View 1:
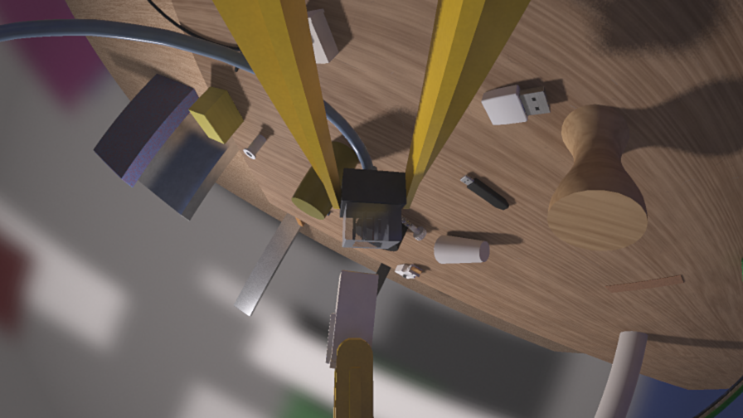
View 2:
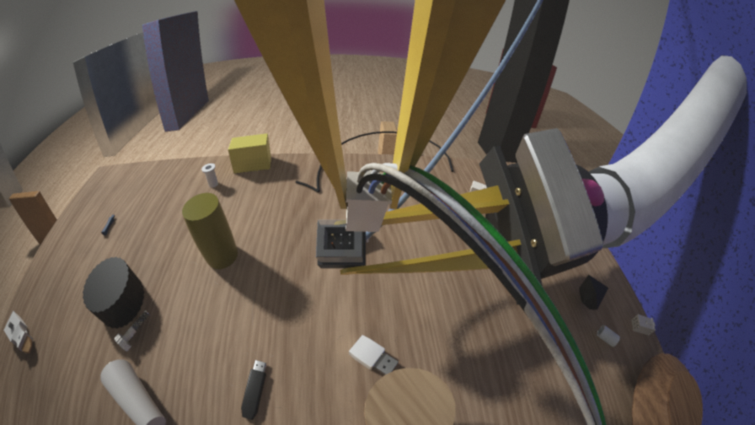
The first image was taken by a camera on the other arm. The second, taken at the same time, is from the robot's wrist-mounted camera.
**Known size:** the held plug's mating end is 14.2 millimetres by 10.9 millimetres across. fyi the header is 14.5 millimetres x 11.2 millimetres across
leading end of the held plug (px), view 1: [357, 274]
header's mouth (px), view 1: [369, 244]
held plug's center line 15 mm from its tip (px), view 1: [352, 322]
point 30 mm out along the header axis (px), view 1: [367, 327]
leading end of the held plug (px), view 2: [362, 220]
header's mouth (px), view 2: [339, 238]
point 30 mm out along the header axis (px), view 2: [331, 216]
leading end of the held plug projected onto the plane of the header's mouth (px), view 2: [362, 228]
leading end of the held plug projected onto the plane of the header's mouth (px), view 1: [358, 239]

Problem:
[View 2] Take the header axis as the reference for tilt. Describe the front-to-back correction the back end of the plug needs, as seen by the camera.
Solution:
Leaning toward the camera

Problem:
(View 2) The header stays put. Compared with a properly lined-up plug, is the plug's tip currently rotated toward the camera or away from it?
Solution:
The tip is rotated 4° toward the camera.

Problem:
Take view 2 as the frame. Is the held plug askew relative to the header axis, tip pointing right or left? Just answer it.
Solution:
left

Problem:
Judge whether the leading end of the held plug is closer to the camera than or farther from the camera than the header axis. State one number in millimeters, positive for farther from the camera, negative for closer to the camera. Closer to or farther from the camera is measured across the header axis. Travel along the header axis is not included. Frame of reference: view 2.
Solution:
2.4

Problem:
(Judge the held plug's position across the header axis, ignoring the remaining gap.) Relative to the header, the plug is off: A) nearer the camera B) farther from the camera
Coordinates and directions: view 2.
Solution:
B
